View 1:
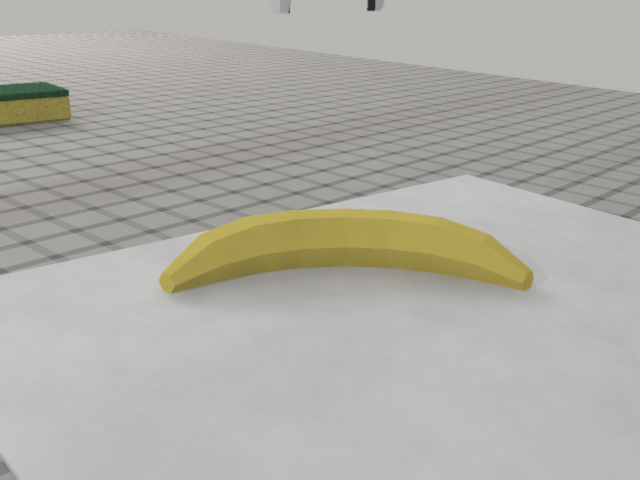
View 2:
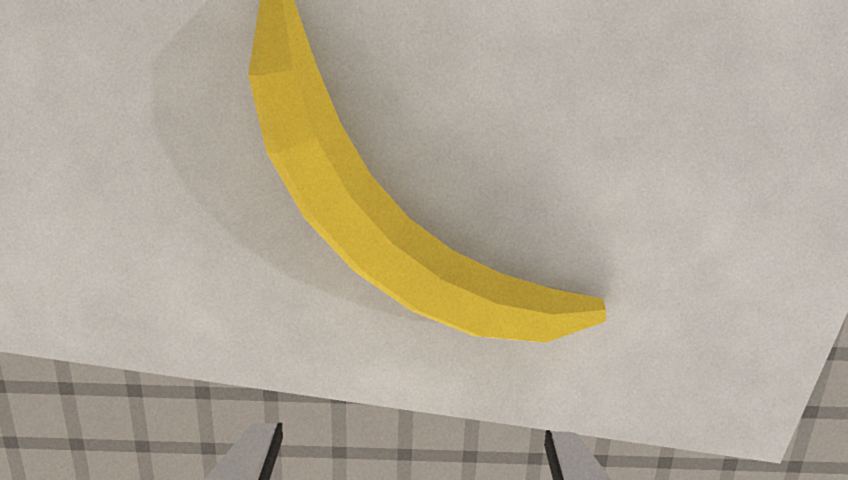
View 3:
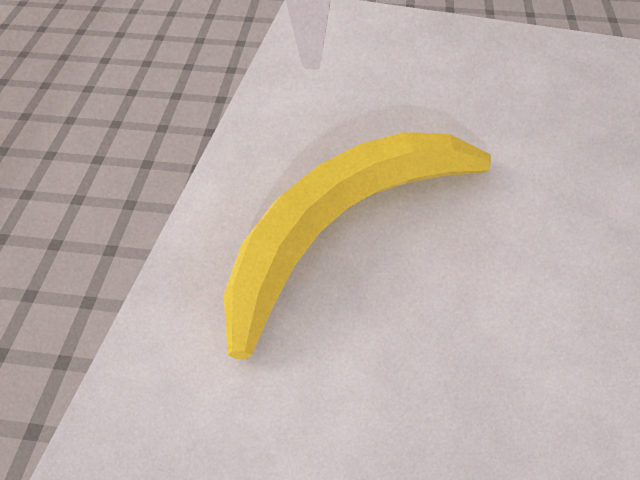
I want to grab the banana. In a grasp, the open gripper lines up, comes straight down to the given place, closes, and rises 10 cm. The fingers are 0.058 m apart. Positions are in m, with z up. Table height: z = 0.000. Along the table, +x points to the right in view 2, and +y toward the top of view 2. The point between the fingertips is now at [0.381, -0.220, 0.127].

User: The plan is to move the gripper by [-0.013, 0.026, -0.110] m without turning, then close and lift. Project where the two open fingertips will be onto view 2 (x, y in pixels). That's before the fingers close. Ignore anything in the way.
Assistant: [304, 181] and [463, 185]

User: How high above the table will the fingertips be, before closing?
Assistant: 0.017 m

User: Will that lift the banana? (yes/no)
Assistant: no

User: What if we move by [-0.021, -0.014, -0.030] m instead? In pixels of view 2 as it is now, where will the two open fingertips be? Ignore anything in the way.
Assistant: [230, 404] and [444, 410]
